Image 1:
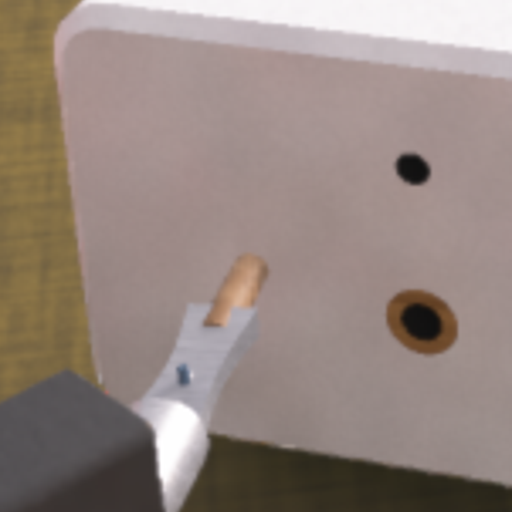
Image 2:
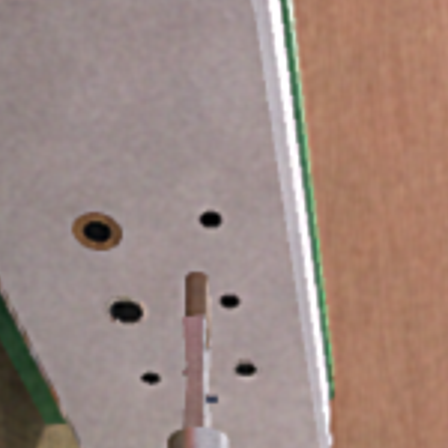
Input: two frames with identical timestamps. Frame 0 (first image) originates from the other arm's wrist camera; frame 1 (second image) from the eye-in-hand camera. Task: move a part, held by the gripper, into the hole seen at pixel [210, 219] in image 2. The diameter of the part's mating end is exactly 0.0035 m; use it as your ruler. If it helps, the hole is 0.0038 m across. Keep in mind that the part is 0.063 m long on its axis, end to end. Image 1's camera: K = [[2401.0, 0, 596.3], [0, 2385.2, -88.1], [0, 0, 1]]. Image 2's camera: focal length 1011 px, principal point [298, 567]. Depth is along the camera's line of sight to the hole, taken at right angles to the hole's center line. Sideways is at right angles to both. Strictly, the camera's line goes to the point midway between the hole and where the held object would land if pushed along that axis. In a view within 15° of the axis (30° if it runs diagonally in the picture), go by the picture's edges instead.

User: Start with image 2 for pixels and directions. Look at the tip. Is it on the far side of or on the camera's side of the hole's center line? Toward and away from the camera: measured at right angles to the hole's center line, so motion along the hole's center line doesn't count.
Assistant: Camera's side

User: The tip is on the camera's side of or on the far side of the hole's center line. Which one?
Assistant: Camera's side

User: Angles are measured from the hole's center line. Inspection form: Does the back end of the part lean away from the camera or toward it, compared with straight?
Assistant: The back end leans 7° away from the camera.

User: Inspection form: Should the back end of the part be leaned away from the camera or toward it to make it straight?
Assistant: The back end should be leaned 7° toward the camera.

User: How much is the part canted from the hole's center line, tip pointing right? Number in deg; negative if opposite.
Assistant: -1

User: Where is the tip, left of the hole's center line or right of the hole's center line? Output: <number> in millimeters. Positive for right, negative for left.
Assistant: -1.9

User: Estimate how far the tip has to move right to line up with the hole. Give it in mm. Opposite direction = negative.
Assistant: 1.9
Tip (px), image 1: [251, 268]
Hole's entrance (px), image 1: [412, 169]
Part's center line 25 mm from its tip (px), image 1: [167, 428]
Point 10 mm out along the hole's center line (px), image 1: [376, 219]
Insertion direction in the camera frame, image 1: [0.28, -0.40, 0.87]
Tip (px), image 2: [197, 278]
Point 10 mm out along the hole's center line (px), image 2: [210, 265]
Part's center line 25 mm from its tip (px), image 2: [198, 433]
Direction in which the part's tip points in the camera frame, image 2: [-0.04, -0.93, 0.36]
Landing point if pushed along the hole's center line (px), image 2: [199, 177]
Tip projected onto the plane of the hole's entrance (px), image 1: [335, 160]
